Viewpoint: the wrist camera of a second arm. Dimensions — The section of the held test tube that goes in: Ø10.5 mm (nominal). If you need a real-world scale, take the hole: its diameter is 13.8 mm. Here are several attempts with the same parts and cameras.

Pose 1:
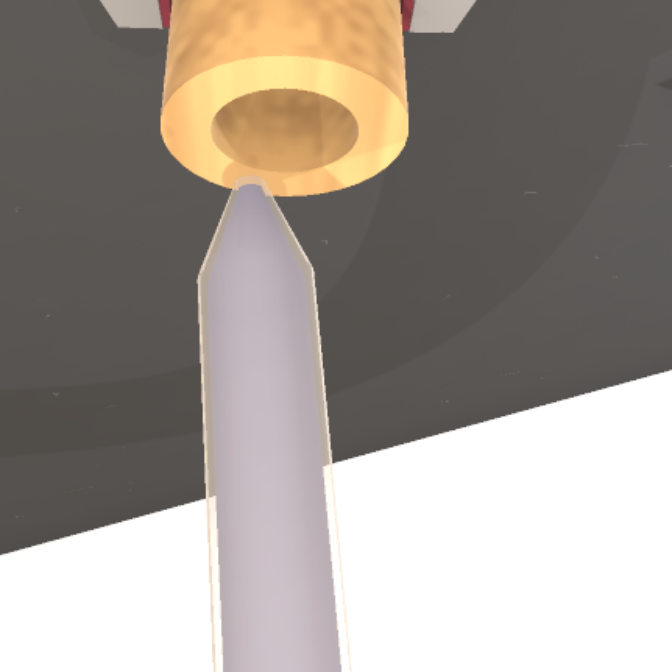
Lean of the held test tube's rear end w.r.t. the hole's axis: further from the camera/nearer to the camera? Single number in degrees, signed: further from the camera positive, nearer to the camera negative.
+6
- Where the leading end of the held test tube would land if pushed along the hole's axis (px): (250, 157)
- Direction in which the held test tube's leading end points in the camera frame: [-0.09, -0.87, 0.48]

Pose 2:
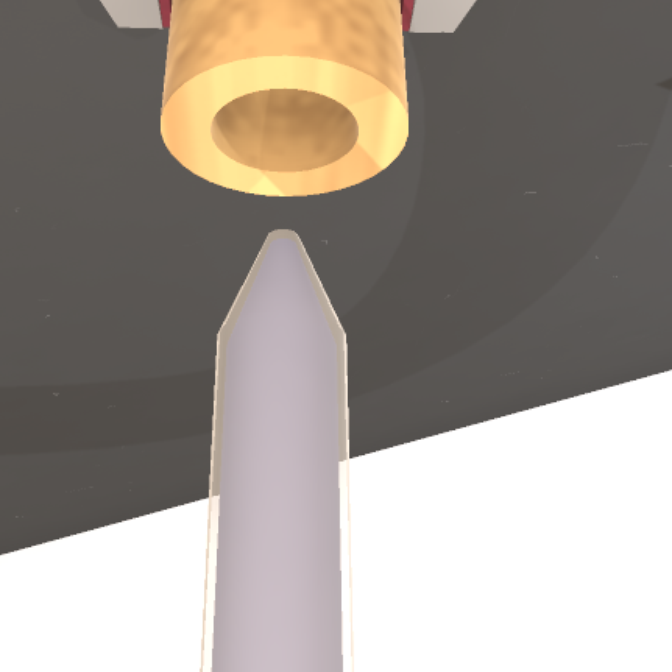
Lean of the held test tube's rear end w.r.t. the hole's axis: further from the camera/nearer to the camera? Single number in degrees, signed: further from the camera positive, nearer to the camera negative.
0
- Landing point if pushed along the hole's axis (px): (284, 132)
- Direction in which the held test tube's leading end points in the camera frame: [0.00, -0.81, 0.58]

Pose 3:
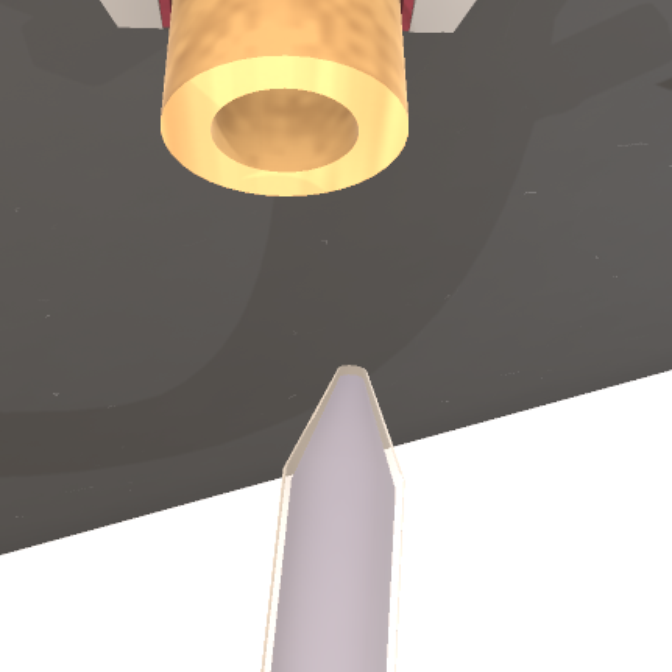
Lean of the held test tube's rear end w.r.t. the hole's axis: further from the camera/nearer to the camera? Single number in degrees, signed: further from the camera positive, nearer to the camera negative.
+1
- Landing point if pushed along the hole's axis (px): (347, 193)
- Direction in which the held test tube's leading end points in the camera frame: [0.10, -0.82, 0.57]

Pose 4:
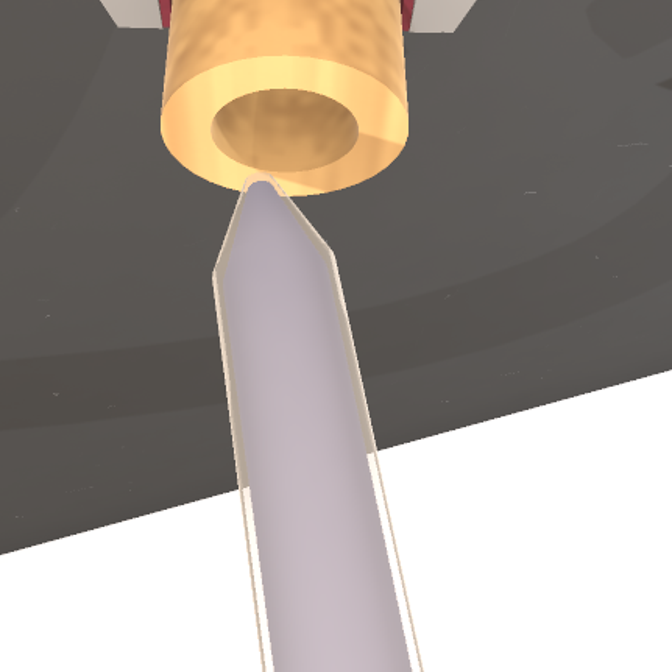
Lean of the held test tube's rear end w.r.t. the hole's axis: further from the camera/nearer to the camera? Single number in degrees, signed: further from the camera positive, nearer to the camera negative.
-5
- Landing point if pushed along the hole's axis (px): (260, 134)
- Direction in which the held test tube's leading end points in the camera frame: [-0.16, -0.76, 0.63]

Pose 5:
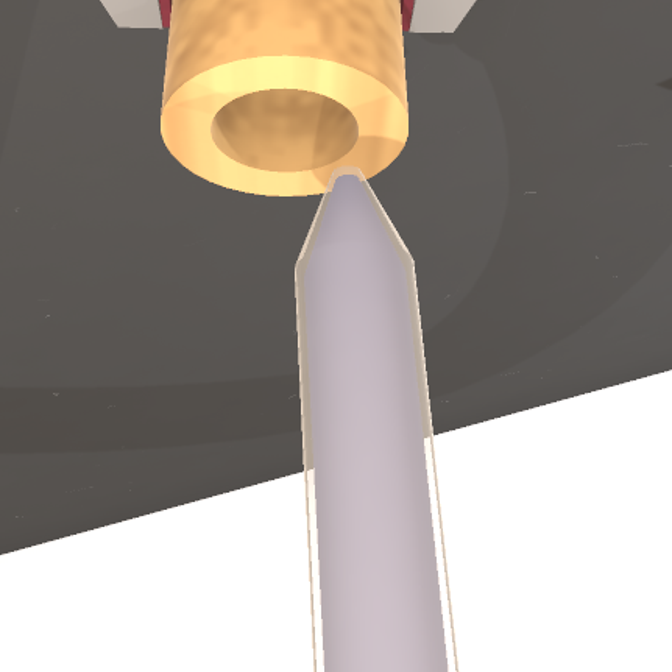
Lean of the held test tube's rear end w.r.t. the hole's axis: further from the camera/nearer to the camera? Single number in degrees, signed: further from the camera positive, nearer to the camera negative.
+4
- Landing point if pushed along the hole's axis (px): (345, 146)
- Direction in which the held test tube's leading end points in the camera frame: [-0.05, -0.85, 0.52]

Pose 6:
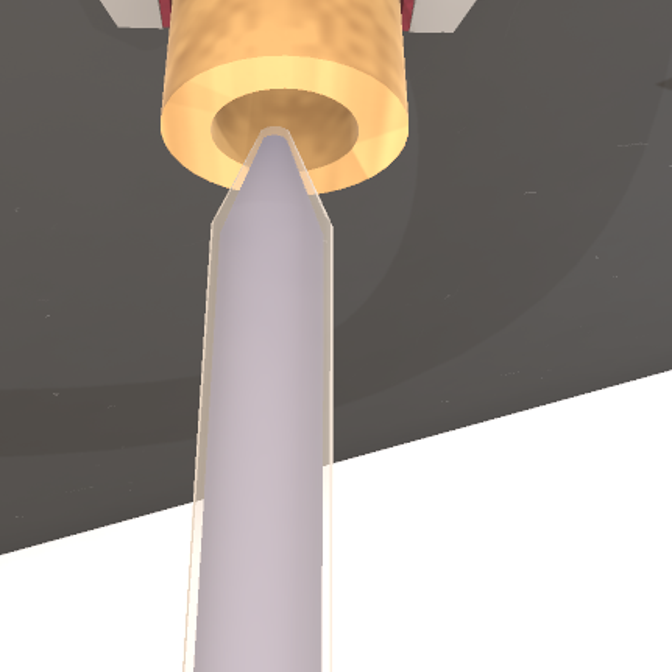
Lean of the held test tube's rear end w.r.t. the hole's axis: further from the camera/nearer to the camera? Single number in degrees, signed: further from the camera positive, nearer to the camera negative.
+5
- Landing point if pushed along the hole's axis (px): (275, 121)
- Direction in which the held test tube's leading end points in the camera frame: [0.01, -0.86, 0.51]

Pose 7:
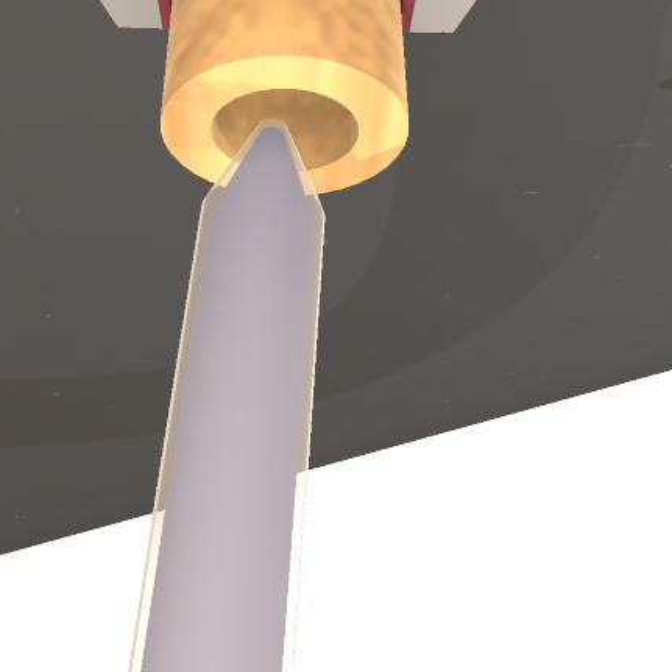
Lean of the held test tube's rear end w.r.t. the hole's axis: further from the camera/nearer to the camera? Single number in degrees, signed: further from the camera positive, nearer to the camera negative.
-4
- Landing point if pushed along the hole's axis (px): (273, 118)
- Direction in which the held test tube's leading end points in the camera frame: [0.07, -0.77, 0.63]

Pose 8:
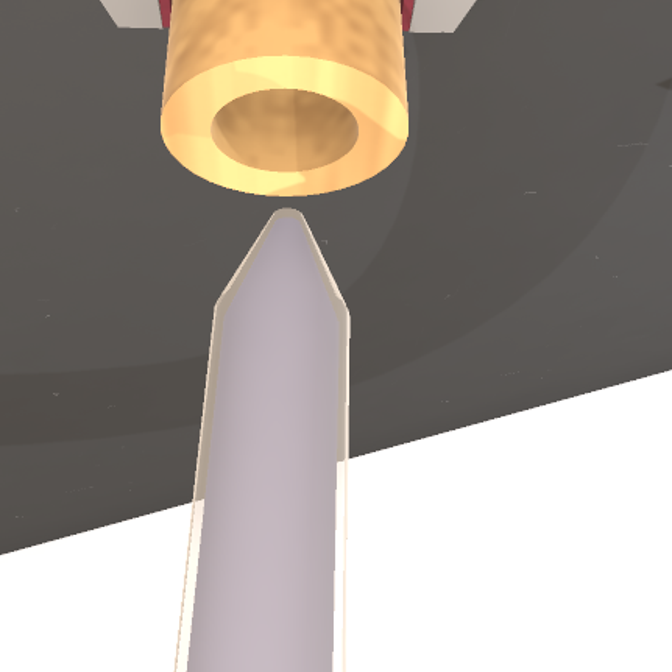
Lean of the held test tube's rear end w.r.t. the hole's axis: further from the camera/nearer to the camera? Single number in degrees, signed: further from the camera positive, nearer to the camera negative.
-7
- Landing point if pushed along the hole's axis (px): (289, 108)
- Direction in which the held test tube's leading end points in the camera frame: [0.04, -0.74, 0.67]
